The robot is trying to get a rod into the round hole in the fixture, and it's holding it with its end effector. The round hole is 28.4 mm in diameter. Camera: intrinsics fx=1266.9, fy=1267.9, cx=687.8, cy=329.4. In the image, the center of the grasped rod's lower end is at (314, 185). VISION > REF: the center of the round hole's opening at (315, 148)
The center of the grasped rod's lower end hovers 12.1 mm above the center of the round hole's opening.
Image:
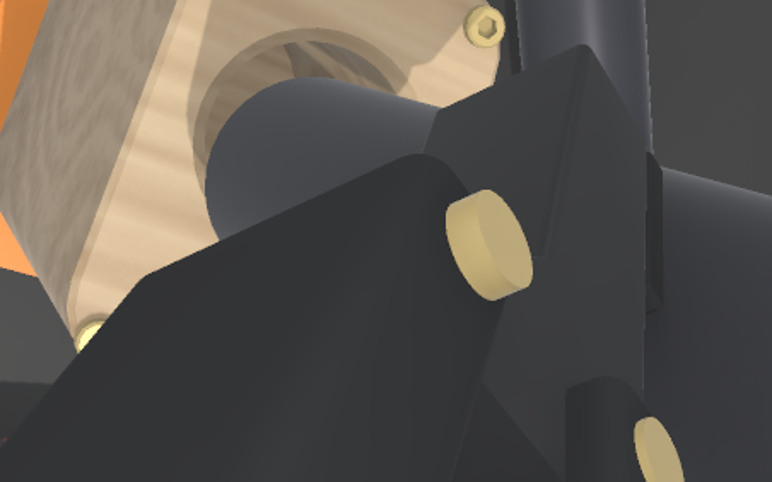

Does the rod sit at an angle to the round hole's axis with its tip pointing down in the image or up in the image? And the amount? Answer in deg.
2° down
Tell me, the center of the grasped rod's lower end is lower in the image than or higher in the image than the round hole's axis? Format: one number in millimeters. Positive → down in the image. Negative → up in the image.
2.1
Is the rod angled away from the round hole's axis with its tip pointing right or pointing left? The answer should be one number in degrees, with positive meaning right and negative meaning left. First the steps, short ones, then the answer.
Tip at (314, 185)
50 mm back along its center line: (508, 271)
If it were straight, that would be at (479, 294)
The difference has a component of 31.1 px right
At about 9.42 px/mm, that's 31.1 / 9.42 = 3.3 mm
Its back end leans asin(3.3 / 50) = 4° that way, so its tip points left
So: -4
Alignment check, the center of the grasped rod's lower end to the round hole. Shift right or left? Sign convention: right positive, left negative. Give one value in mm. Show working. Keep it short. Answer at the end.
Tip at (314, 185), round hole at (315, 148)
Gap along the axis ≈ 12.1 mm
Pushed straight in, it lands at (285, 167)
Its miss has a component of 31.6 px left
Scale that way ≈ 7.3 px/mm
Offset = 31.6 / 7.3 = 4.3 mm
So: 4.3
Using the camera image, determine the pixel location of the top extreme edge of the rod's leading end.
(301, 77)
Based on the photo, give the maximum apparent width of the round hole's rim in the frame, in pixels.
207
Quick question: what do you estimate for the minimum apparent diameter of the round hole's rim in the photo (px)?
201
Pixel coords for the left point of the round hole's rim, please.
(209, 161)
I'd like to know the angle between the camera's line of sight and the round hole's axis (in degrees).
21
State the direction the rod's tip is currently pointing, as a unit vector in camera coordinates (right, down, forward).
[-0.61, -0.26, 0.75]
